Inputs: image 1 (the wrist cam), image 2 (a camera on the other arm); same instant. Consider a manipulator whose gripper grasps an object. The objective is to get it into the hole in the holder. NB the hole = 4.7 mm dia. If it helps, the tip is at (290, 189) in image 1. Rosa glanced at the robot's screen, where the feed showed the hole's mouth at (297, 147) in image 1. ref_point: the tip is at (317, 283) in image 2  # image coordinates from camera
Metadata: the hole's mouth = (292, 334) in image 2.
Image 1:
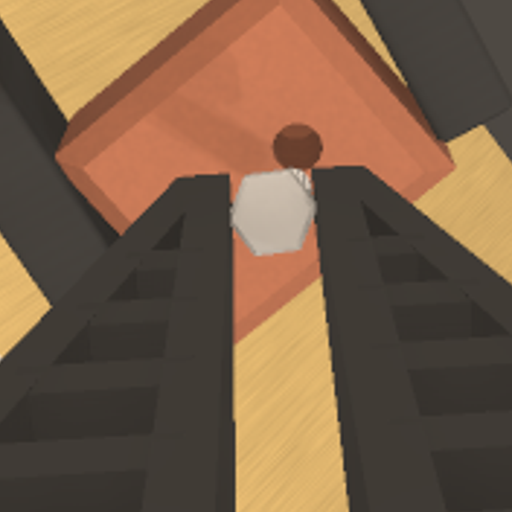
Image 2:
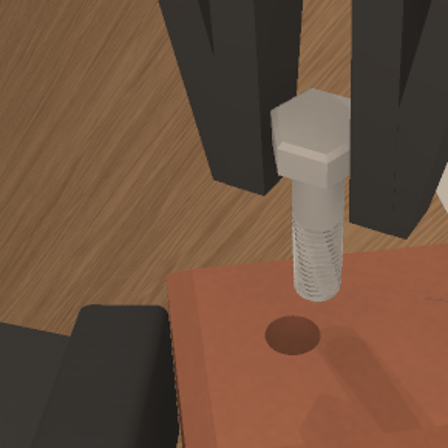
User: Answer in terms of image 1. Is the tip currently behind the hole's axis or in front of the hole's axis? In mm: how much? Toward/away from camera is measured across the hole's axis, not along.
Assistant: behind, 2.8 mm
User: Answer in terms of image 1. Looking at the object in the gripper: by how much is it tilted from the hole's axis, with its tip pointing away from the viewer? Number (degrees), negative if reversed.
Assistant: 12
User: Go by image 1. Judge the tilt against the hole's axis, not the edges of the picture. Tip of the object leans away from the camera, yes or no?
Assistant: Yes
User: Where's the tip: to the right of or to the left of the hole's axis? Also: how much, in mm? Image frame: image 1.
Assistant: left, 0.8 mm
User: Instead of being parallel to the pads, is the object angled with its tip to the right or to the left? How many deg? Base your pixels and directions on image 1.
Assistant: right, 6°
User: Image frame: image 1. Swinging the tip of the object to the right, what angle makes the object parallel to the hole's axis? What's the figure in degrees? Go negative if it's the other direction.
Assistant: -5
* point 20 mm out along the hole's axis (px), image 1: (301, 216)
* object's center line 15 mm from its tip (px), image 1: (276, 208)
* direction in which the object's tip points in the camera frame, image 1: [0.09, 0.00, 1.00]
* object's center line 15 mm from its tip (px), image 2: (318, 162)
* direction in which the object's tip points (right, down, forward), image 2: [0.00, 0.61, 0.79]
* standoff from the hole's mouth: 3.9 mm
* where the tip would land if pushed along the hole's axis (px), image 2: (316, 317)
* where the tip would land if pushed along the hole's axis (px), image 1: (290, 176)
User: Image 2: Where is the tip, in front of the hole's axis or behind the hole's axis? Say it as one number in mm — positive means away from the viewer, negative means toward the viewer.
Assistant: 2.1
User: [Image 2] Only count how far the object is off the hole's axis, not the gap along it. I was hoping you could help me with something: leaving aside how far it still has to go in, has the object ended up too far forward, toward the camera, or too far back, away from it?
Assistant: back
